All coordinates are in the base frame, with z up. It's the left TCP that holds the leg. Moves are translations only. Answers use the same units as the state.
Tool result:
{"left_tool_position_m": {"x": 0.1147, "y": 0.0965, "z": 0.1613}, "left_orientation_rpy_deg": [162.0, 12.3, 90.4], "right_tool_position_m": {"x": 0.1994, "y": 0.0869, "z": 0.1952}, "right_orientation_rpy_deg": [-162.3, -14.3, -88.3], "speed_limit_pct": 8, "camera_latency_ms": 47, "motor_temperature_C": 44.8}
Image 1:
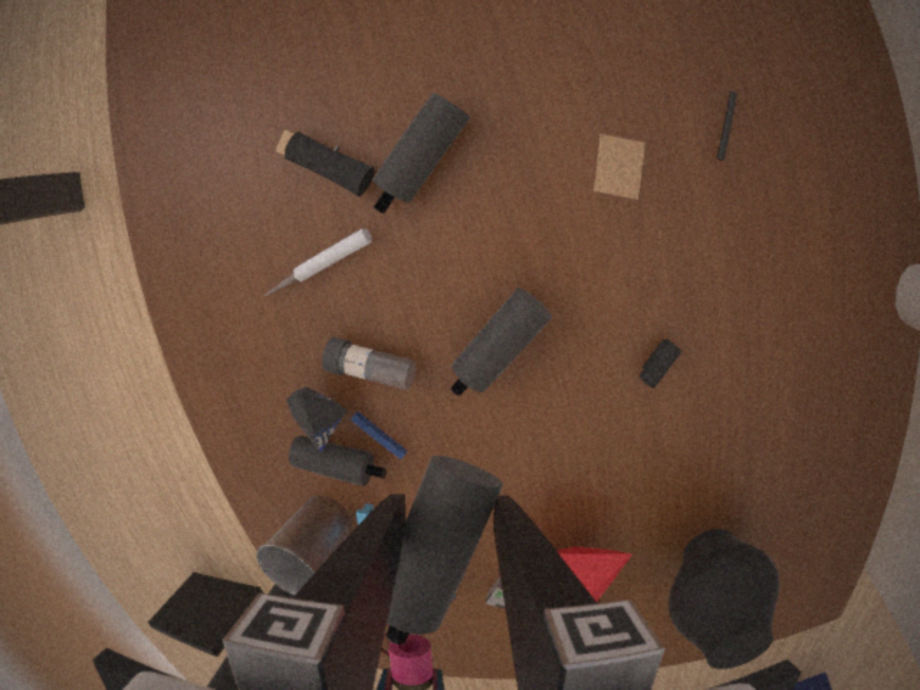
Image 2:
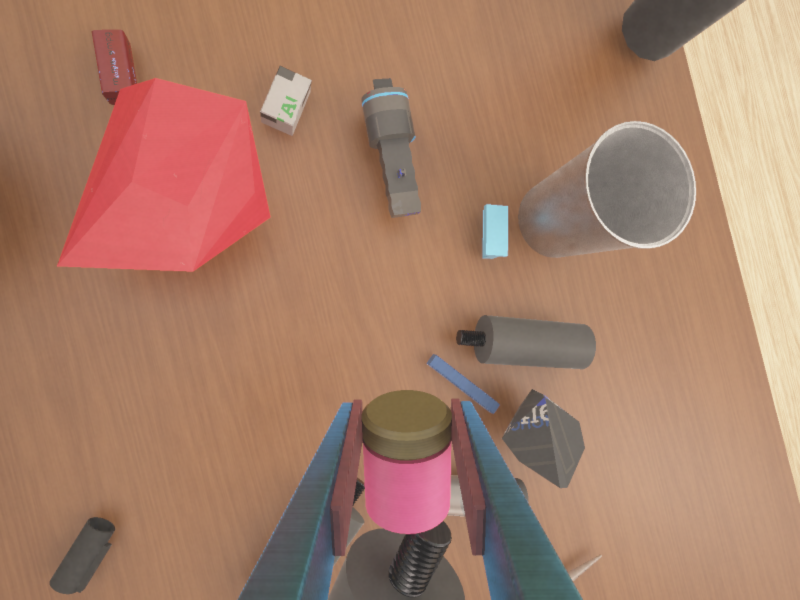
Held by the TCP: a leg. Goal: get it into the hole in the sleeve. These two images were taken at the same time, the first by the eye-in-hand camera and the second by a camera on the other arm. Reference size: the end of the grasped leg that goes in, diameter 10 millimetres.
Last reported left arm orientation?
[162.0, 12.3, 90.4]

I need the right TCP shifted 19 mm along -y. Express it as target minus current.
{"x": 0.0000, "y": -0.0190, "z": 0.0000}
